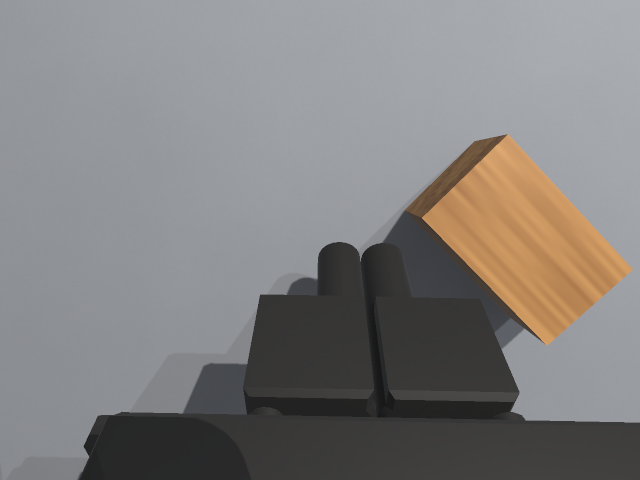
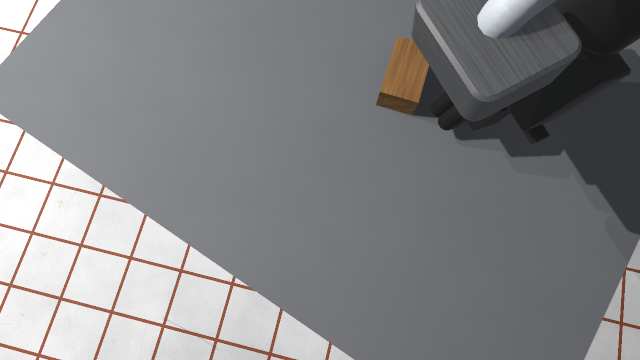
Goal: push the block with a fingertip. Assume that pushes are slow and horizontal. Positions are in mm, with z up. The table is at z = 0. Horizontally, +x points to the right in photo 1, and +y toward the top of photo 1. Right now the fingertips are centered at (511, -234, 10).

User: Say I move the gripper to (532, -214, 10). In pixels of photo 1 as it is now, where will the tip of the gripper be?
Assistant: (447, 193)

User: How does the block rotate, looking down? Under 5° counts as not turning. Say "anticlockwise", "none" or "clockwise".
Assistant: clockwise

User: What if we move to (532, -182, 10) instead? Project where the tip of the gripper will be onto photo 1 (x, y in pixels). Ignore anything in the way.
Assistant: (452, 52)
